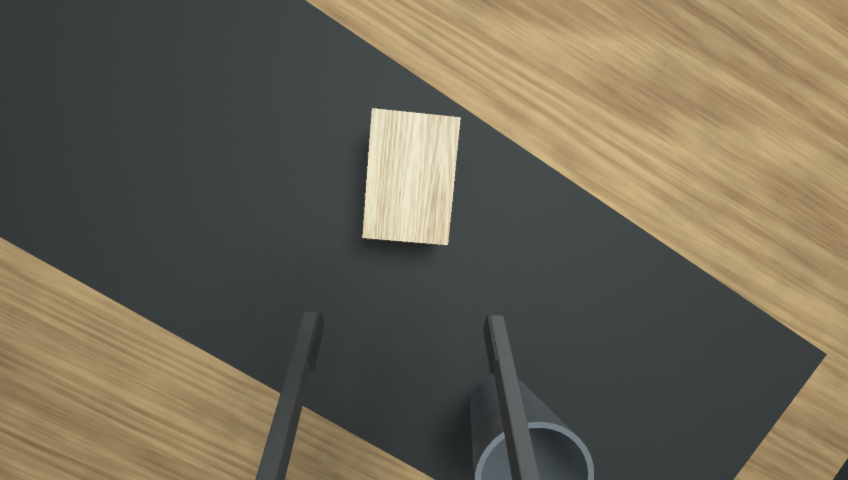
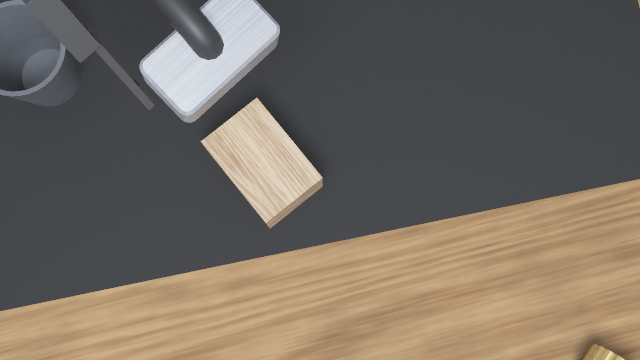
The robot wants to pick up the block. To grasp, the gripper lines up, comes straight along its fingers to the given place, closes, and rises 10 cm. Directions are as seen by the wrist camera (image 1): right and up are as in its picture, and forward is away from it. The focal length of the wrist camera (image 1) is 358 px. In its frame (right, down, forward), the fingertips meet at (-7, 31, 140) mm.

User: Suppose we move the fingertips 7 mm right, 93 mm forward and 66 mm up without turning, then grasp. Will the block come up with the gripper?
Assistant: No

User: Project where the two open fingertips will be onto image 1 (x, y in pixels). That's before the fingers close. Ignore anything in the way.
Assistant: (374, 185) and (471, 188)

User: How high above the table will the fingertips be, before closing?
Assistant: 31 mm

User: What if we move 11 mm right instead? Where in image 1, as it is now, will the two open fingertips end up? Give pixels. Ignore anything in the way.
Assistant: (352, 318) and (513, 321)

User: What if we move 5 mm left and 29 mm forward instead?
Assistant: (330, 304) and (464, 307)
